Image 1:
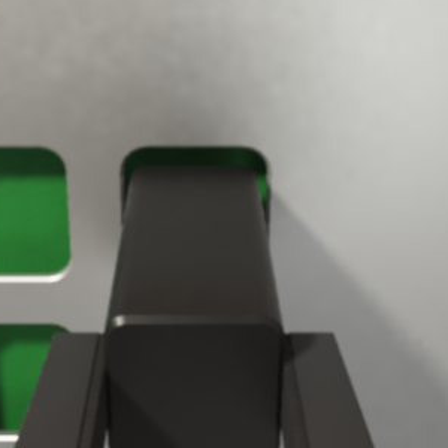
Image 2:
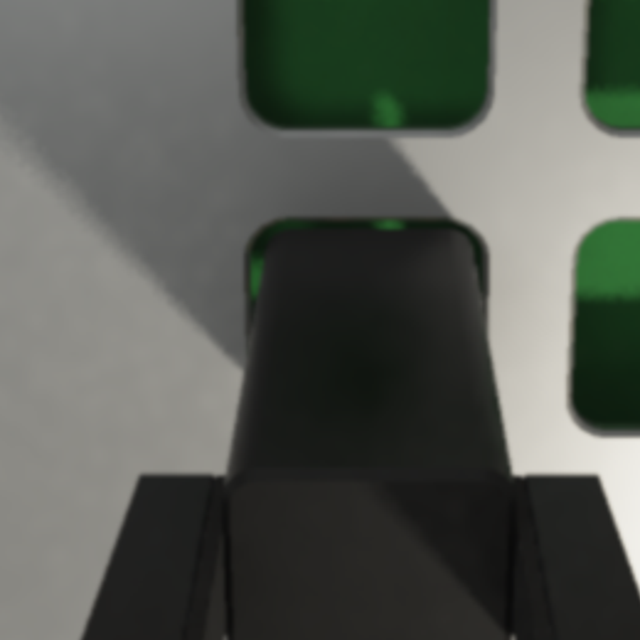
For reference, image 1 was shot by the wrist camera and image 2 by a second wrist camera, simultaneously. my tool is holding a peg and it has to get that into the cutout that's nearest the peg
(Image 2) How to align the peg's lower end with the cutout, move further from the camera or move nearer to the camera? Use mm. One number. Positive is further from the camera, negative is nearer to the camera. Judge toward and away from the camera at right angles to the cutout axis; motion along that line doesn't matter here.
1.6

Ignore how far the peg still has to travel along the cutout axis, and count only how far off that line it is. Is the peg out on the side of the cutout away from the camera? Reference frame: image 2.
No
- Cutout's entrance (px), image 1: (195, 215)
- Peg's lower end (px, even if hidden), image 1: (194, 221)
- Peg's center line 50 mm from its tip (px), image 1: (194, 333)
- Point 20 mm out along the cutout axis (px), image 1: (195, 253)
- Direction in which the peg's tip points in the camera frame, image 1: [0.00, -0.34, 0.94]
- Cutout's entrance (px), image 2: (366, 330)
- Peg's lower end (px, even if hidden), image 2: (369, 321)
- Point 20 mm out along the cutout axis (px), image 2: (366, 392)
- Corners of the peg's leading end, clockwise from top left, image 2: (271, 232), (466, 232), (462, 406), (275, 406)
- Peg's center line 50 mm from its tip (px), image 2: (369, 500)
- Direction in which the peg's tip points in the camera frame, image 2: [0.00, -0.31, 0.95]
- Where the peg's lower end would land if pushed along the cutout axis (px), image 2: (369, 321)
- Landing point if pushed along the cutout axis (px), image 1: (194, 221)
